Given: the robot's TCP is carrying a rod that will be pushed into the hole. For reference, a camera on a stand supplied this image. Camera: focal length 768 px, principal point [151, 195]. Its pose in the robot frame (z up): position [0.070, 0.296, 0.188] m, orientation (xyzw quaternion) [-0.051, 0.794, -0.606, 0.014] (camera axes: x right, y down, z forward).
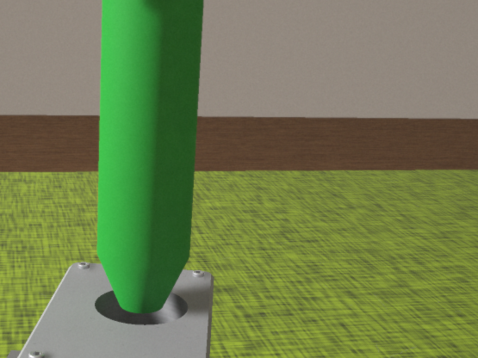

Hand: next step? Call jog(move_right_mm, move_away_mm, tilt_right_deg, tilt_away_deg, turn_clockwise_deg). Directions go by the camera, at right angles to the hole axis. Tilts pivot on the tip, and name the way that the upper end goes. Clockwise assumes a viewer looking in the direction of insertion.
jog(0.0, -0.1, 0, 0, 0)
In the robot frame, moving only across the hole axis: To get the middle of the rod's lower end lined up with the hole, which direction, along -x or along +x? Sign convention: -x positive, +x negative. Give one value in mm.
0
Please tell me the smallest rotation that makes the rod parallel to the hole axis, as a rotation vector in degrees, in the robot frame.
[0, 0, 0]
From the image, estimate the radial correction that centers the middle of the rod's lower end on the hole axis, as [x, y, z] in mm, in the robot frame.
[0.0, 0.1, 0.0]
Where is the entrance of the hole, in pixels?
[141, 305]
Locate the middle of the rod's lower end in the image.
[141, 304]
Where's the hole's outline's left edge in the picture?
[94, 303]
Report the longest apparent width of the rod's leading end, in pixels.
44 px
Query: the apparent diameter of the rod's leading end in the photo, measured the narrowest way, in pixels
18 px
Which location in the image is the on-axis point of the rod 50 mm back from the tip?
[147, 147]
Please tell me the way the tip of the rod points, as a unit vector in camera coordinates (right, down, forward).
[-0.04, 0.96, 0.27]
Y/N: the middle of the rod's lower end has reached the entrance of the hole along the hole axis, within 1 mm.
Yes
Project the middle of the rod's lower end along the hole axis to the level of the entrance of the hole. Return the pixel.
[141, 304]
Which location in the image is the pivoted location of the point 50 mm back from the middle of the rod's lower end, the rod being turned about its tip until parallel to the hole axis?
[147, 147]
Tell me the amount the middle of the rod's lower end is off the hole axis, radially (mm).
0 mm
